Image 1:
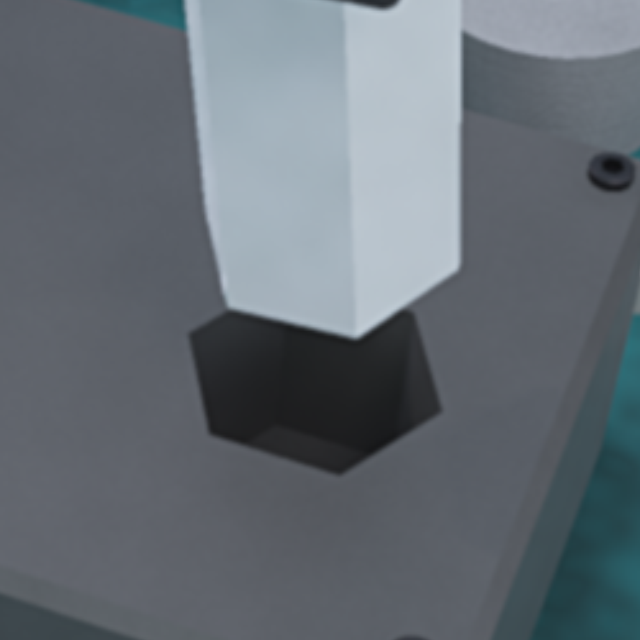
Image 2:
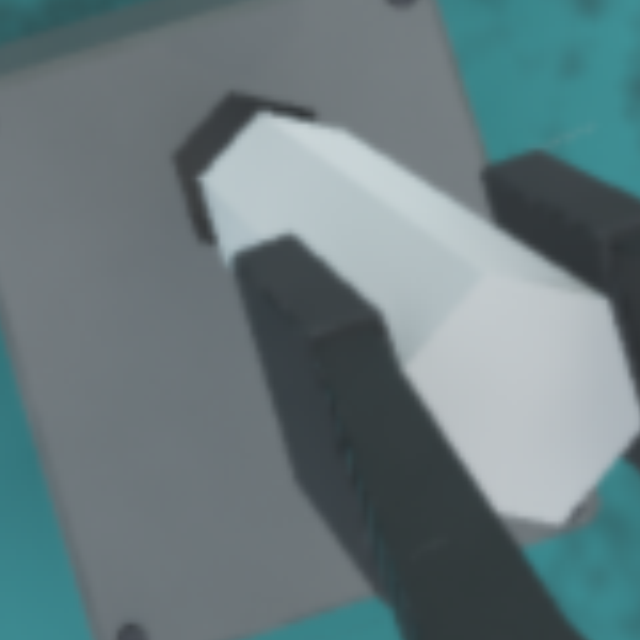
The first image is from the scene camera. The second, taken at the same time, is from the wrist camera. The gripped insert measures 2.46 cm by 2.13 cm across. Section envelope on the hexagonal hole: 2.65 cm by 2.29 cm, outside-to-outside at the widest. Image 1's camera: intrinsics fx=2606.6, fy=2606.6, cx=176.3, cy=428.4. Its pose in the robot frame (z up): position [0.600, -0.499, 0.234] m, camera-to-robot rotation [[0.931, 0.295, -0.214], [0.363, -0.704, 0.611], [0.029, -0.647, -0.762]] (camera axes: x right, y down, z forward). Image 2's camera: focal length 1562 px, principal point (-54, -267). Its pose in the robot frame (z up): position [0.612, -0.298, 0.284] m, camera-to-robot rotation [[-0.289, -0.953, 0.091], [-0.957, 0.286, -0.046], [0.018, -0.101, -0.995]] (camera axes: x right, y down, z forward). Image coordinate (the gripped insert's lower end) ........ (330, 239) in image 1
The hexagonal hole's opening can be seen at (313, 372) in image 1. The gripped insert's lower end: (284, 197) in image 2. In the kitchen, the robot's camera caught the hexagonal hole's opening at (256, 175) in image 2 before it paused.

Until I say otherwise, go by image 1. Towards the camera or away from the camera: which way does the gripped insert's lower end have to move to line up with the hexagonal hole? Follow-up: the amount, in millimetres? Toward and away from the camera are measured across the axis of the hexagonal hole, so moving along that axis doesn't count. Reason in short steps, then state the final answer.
Image 1: tip at (330, 239), hexagonal hole at (313, 372)
Image 2: tip at (284, 197), hexagonal hole at (256, 175)
Let g be the gap along the axis, d the offset away from image 1's camera, and s the offset to the right in image 1
s ≈ 0.3 mm
In image 1 it looks 12.3 mm out along the axis: 0.67 g + 0.75 d = 12.3
In image 2 it looks -0.2 mm across the axis (down is positive): 0.95 d - 0.32 s = -0.2
Solving: g = 18.5 mm, d = -0.1 mm
Answer: 0.1 mm away

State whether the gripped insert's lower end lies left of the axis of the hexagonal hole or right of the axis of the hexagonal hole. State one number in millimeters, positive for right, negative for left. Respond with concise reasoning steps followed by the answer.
Tip at (330, 239), hexagonal hole at (313, 372)
Gap along the axis ≈ 18.6 mm
Pushed straight in, it lands at (316, 373)
Its miss has a component of 2.6 px right
Scale that way ≈ 10.25 px/mm
Offset = 2.6 / 10.25 = 0.3 mm
Answer: 0.3

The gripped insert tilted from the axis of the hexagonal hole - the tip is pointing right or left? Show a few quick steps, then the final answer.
Tip at (330, 239)
20 mm back along its center line: (323, 80)
If it were straight, that would be at (347, 76)
The difference has a component of 24.1 px left
At about 11.59 px/mm, that's 24.1 / 11.59 = 2.1 mm
Its tail end leans asin(2.1 / 20) = 6° that way, so its tip points right
Answer: Right
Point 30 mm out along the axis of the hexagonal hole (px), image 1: (337, 148)
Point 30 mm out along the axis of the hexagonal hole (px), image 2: (305, 216)
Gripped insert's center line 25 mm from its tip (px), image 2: (348, 251)
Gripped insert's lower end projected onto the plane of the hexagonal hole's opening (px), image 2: (256, 173)

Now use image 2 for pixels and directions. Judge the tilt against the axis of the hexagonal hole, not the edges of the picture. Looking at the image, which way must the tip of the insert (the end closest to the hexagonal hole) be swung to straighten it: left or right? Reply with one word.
right

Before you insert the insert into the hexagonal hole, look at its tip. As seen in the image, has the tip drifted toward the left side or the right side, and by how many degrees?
The left side, 5 degrees
